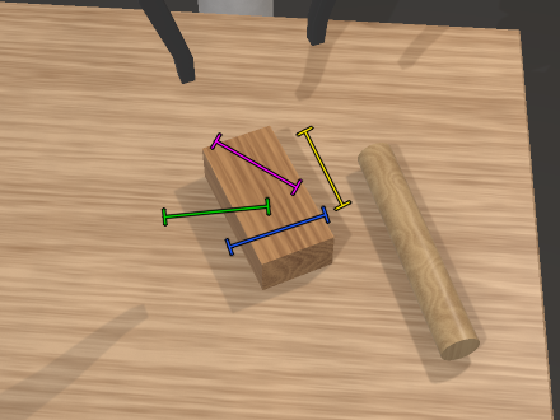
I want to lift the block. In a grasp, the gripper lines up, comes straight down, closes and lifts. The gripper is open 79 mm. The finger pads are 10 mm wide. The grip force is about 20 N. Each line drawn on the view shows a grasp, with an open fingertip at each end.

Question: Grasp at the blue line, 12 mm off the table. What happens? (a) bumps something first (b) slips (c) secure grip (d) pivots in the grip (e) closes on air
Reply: c
